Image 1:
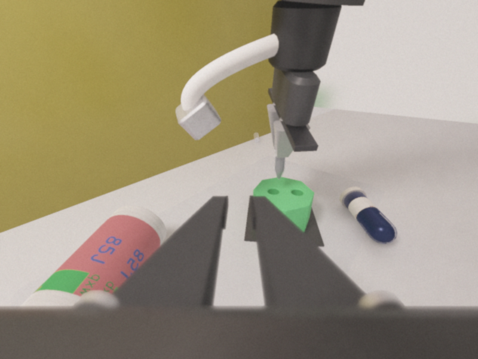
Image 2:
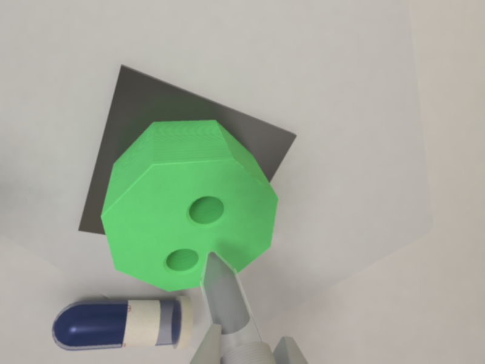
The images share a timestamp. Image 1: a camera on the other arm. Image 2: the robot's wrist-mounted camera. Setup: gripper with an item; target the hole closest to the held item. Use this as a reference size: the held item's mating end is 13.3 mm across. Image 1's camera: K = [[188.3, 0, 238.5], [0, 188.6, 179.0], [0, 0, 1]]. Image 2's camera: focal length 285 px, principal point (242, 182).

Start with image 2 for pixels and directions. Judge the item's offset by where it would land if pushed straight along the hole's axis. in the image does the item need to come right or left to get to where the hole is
right

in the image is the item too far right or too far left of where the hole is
too far left

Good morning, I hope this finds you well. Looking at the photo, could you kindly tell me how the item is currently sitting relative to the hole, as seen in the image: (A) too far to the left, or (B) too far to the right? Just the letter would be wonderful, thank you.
A

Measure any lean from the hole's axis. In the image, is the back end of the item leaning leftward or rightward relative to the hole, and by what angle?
Rightward, 4°

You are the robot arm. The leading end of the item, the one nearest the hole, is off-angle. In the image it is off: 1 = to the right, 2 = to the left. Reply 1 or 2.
2

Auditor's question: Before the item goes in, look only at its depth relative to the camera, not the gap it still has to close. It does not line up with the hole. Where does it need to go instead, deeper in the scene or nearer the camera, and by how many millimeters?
Nearer the camera, 5 mm

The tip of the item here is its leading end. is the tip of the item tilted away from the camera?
no

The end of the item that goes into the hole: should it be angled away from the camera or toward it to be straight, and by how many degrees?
Away from the camera, 2°

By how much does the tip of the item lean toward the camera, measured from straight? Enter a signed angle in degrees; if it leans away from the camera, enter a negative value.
2°
